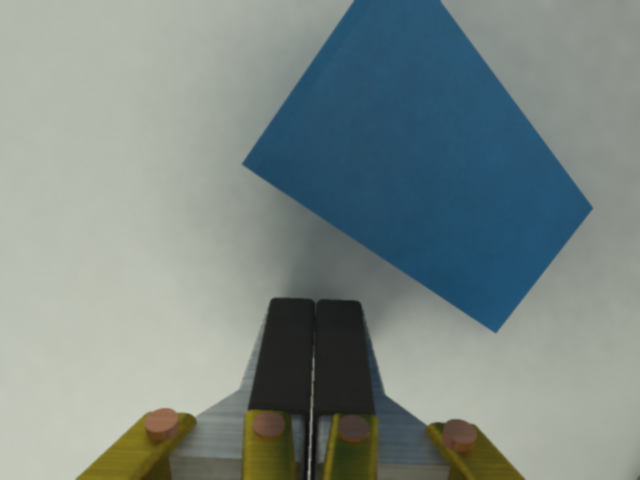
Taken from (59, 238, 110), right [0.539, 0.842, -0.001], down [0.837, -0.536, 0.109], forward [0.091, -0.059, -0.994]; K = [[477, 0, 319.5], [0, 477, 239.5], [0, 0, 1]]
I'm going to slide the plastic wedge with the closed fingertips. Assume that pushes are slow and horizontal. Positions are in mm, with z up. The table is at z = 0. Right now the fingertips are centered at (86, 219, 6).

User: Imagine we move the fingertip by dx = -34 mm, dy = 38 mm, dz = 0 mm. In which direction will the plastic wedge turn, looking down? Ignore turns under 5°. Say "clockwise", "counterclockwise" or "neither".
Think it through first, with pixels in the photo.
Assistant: The push goes from (314, 336) to (380, 109).
In the photo, it goes mostly up.
The center of mass is at (409, 163). Projected to the push's height, it's at (402, 165).
The push's line passes left of the center of mass.
Pushing up, left of the center of mass, turns it clockwise.
Answer: clockwise

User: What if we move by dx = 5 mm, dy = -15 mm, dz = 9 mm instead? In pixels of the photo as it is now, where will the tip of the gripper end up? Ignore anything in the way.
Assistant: (267, 406)

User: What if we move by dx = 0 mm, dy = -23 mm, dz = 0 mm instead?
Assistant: (229, 389)
